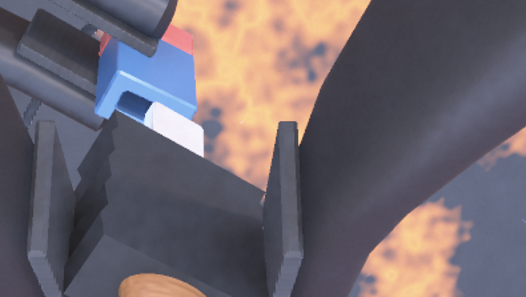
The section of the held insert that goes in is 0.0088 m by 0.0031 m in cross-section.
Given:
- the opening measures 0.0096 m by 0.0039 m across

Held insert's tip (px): [174, 121]
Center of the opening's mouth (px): [145, 111]
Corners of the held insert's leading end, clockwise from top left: [155, 100], [202, 127], [192, 142], [145, 115]
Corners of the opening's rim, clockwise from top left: [125, 90], [176, 114], [165, 132], [114, 108]
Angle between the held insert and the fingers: 61 deg
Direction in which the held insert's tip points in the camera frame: [0.01, -0.67, 0.74]
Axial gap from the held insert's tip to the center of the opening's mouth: 12.4 mm
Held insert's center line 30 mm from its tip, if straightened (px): [178, 254]
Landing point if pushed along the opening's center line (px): [172, 78]
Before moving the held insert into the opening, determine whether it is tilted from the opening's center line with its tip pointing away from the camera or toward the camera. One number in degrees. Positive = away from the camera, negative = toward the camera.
4
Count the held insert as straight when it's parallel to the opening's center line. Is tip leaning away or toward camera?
away
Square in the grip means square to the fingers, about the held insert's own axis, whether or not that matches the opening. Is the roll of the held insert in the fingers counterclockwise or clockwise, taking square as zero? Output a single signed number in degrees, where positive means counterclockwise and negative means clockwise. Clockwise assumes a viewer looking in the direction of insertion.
-32
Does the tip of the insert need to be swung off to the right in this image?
No.
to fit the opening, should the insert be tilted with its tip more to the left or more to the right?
left
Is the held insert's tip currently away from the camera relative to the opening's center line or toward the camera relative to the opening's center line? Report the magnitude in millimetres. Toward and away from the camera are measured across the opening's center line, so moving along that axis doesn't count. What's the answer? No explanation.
Toward, 6.1 mm
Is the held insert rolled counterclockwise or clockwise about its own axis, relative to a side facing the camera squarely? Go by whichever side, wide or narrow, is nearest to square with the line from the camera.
Clockwise
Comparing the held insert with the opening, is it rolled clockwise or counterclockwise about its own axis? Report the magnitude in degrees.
Clockwise, 3 deg
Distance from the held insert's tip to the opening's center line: 7.5 mm
